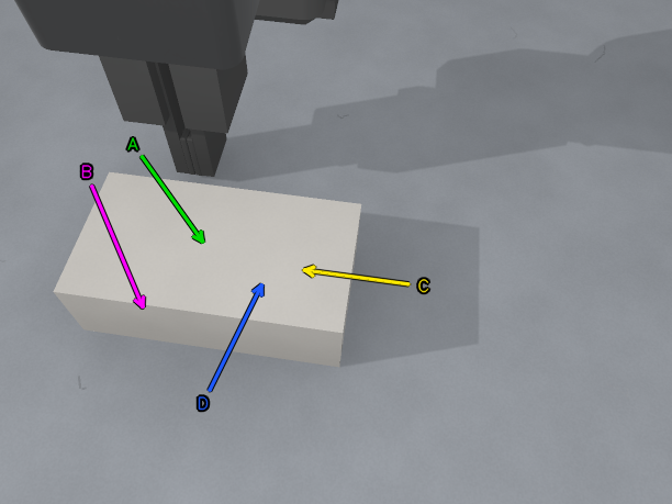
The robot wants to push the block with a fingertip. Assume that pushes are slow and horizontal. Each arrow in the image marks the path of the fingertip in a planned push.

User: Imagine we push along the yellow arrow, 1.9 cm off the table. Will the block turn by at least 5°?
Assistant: No.
